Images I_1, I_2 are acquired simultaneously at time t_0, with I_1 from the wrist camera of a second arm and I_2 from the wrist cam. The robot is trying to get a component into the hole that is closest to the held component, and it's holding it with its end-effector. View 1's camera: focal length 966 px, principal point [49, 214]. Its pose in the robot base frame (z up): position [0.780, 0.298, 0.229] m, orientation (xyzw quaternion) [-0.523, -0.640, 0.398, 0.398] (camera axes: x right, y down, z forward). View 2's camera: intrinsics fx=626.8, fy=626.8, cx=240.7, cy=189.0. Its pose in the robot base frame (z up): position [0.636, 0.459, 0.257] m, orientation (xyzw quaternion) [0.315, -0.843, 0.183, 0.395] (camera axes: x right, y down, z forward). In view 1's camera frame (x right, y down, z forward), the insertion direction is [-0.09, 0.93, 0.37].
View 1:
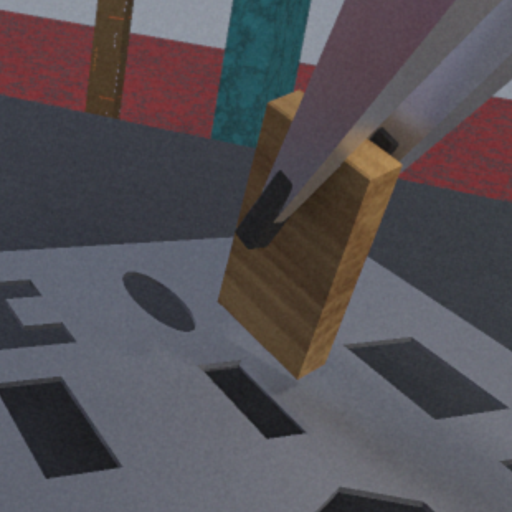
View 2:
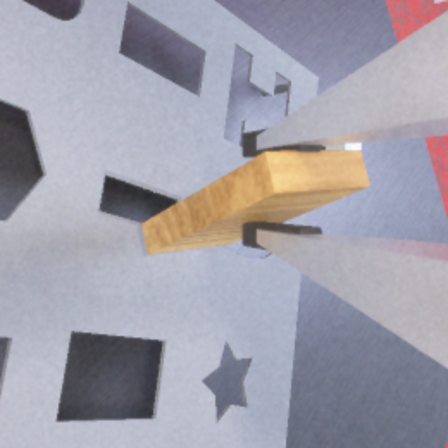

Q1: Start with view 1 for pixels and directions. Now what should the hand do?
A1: Tilt the component's rear end 4° left and 21° away from the camera, pivoting on its leading end. Roll it 15° clockwise, as seen from its rear end. Shift the component 1.2 mm left and 15.3 mm towards the camera. Then slide it straight in.
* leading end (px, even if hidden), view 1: [269, 333]
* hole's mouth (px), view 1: [252, 397]
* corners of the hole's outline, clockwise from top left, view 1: [202, 367], [239, 362], [308, 430], [267, 436]
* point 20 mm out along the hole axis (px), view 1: [263, 340]
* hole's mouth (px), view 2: [142, 204]
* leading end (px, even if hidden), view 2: [186, 234]
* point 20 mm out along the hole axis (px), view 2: [178, 202]
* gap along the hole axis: 15.3 mm
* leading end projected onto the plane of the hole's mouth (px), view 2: [159, 235]
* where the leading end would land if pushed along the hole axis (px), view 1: [261, 374]
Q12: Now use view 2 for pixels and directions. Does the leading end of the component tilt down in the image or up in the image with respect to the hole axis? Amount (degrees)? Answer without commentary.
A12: 13° down
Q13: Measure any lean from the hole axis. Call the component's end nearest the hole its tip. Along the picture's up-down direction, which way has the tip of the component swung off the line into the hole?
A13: Downward
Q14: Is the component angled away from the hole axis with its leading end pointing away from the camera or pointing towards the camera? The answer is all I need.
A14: away
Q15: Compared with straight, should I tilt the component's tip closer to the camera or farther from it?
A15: Closer to the camera.
